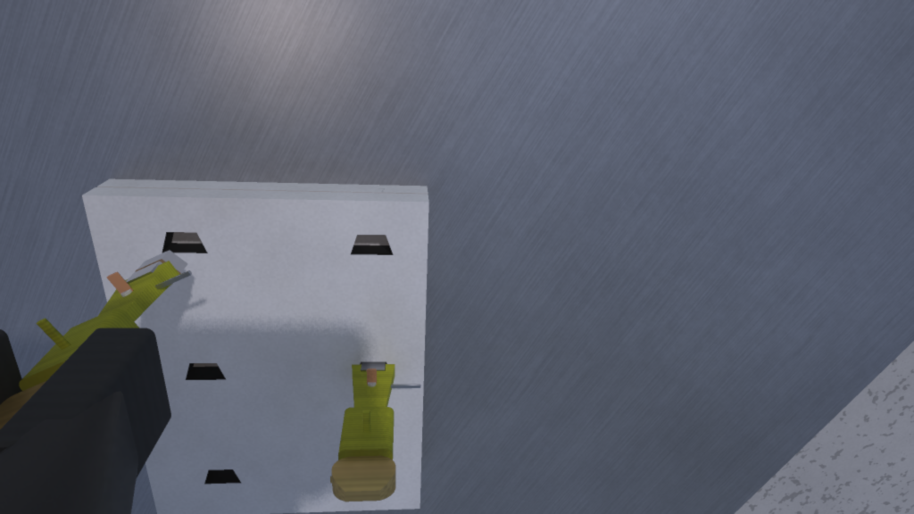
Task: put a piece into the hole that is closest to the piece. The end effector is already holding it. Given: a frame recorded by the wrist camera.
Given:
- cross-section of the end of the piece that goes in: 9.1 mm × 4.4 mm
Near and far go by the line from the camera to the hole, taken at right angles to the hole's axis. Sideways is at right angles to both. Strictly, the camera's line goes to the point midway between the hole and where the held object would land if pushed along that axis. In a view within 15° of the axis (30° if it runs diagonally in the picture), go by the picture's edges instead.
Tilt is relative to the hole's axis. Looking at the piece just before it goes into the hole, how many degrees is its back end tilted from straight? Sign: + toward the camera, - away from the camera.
-3°

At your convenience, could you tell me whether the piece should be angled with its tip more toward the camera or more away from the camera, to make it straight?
Away

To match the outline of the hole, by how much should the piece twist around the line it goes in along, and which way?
Clockwise, 26°.

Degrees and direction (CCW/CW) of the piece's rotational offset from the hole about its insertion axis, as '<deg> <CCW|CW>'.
26 CCW
